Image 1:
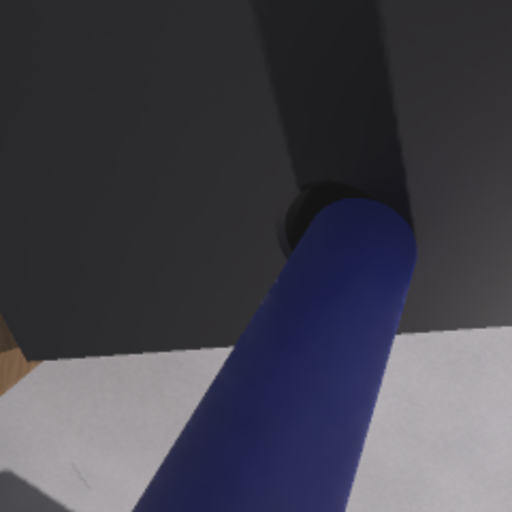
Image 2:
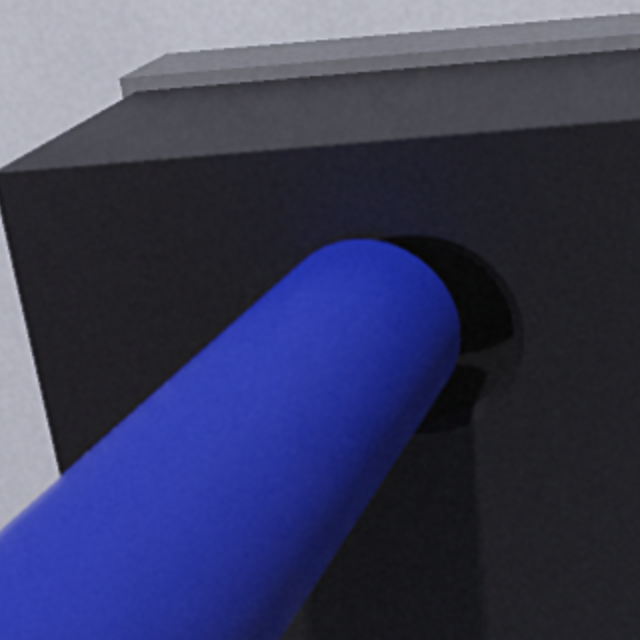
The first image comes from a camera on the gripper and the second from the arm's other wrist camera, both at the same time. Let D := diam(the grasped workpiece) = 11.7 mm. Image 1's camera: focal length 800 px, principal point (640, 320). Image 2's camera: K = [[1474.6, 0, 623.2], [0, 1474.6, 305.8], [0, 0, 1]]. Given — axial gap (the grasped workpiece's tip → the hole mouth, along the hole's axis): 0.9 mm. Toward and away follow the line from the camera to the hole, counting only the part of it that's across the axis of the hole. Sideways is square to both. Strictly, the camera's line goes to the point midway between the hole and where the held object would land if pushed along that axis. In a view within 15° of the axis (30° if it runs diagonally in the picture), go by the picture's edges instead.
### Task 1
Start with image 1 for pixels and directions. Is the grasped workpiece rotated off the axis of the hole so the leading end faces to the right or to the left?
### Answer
left

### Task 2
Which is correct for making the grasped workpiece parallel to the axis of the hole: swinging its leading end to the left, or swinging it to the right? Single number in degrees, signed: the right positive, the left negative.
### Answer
+5

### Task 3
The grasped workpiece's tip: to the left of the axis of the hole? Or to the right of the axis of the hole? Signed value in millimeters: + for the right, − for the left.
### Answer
+2.7

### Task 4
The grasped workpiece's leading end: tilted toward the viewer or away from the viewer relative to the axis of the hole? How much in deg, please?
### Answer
5° away

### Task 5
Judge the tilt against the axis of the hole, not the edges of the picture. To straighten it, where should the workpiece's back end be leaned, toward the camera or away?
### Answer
It should be leaned away from the camera.
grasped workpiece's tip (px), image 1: (362, 248)
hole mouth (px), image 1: (337, 238)
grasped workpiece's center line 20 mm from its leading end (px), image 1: (323, 338)
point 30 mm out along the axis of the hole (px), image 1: (210, 392)
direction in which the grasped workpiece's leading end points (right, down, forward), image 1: [-0.13, -0.48, 0.87]
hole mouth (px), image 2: (418, 336)
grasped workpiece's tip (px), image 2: (369, 329)
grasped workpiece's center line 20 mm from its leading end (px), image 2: (253, 464)
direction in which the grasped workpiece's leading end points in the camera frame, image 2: [0.13, -0.32, 0.94]
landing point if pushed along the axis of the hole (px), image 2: (371, 324)
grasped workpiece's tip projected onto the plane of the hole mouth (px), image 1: (365, 245)

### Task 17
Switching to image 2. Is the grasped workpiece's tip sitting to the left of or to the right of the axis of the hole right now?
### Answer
left

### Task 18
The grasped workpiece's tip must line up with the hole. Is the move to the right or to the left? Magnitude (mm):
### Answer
3.0 mm right
